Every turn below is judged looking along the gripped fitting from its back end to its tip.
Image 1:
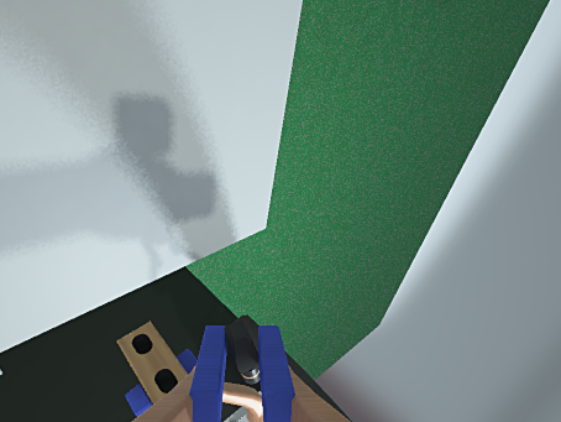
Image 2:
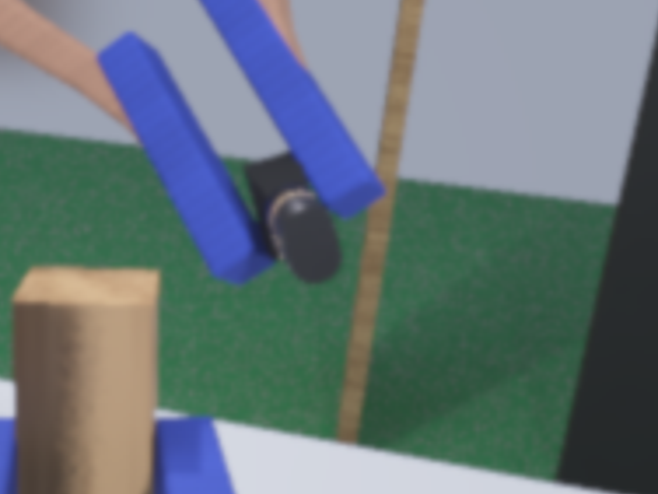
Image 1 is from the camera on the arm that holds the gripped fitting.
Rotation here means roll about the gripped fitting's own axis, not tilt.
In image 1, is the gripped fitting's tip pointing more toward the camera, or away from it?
away
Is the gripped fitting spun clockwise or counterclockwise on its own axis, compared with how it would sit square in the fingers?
counterclockwise
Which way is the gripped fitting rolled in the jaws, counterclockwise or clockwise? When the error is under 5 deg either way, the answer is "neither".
counterclockwise
